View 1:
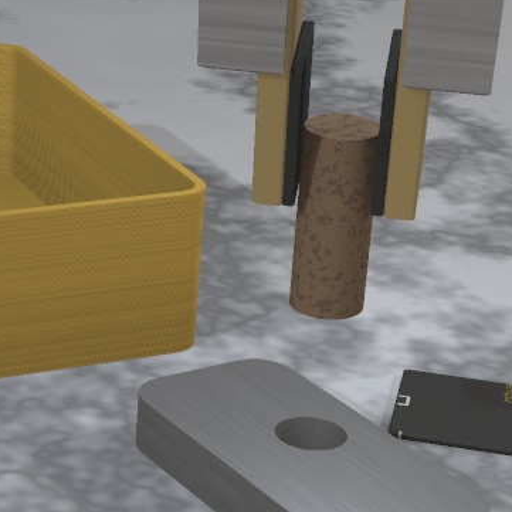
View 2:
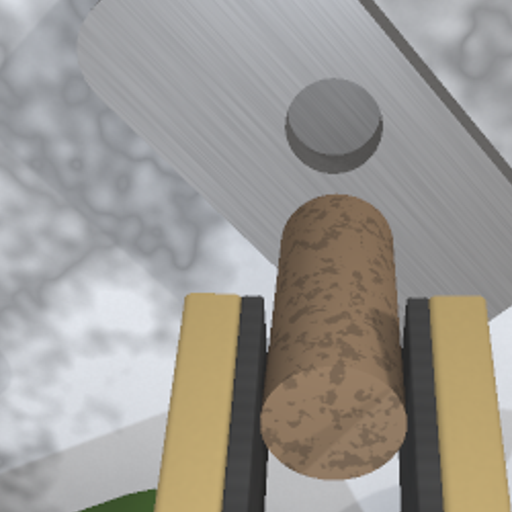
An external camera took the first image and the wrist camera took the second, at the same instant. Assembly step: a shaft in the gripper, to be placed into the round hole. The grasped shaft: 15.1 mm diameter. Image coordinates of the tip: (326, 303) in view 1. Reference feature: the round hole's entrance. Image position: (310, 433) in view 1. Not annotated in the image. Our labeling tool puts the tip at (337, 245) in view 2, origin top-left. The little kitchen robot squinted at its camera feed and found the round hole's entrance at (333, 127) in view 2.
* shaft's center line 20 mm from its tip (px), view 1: (334, 213)
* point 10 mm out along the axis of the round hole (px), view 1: (315, 391)
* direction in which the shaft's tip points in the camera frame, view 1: [-0.03, 0.90, 0.44]
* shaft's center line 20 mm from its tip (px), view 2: (335, 328)
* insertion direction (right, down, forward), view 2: [0.01, -0.59, 0.80]
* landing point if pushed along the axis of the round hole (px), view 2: (337, 154)
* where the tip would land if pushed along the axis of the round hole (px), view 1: (311, 443)
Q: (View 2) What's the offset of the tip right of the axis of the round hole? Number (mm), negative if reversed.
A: 0.7
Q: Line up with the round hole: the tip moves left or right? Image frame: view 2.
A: left
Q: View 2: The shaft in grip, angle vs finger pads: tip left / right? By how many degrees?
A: 0.3° right
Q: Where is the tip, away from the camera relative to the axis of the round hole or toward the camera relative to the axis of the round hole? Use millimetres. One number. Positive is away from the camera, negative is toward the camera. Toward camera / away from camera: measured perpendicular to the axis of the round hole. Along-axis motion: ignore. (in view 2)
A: 4.5
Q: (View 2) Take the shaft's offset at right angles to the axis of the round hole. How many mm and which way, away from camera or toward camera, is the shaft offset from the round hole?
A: 4.5 mm away from the camera.
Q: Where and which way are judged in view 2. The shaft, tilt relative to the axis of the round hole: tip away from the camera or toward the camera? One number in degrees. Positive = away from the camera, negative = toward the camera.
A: -1.7
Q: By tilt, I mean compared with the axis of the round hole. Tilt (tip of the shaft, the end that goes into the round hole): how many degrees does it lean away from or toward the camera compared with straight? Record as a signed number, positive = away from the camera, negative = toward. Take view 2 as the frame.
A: -1.7°
